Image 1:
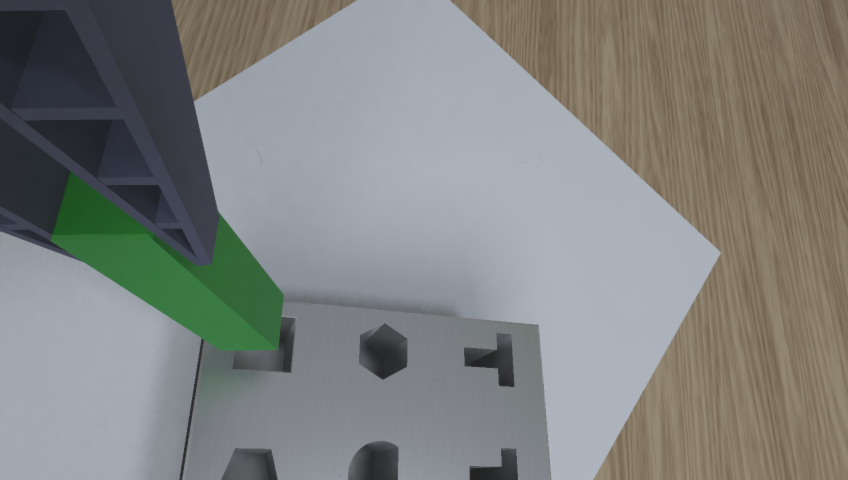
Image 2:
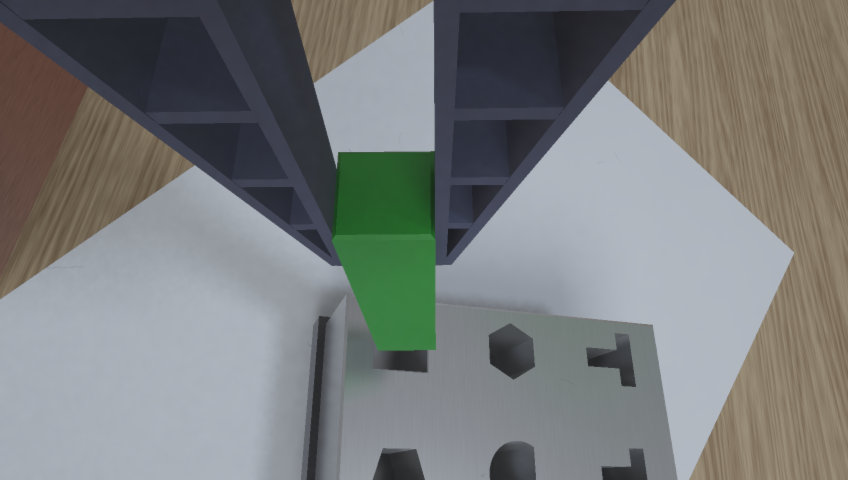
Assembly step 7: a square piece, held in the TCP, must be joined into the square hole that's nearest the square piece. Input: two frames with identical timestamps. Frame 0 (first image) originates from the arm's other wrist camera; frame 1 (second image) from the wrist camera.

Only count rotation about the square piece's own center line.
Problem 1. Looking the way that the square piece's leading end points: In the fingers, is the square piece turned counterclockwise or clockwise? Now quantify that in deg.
0°
